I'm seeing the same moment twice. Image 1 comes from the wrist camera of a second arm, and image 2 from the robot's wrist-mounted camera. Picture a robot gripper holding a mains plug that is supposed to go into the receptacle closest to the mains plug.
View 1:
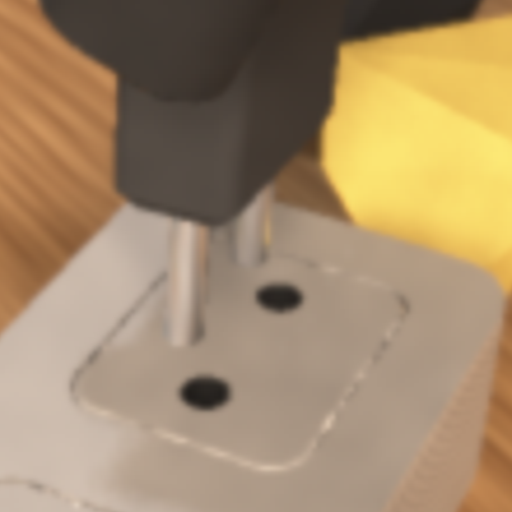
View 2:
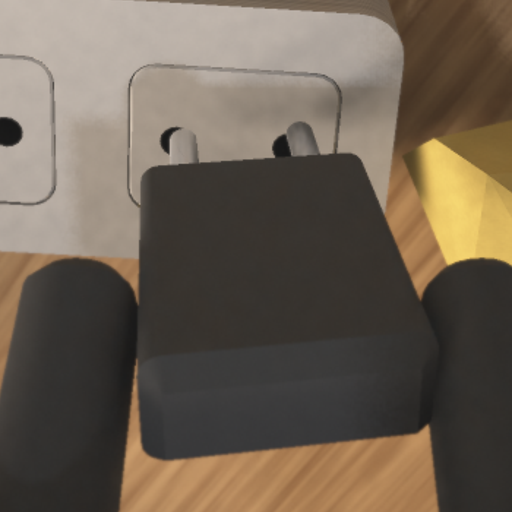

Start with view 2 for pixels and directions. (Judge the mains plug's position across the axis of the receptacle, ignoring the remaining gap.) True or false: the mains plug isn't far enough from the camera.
True
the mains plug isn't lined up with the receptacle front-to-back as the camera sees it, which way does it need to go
back, away from the camera
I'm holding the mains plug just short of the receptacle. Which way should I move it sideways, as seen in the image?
Left.
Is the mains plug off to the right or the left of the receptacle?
It's off to the right.
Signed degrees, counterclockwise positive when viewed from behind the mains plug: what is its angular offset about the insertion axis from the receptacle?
+4
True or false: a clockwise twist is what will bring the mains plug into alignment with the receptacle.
True
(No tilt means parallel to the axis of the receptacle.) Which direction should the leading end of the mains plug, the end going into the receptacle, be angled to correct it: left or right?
right
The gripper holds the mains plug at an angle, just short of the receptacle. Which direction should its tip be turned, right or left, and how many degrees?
Right, 8 degrees
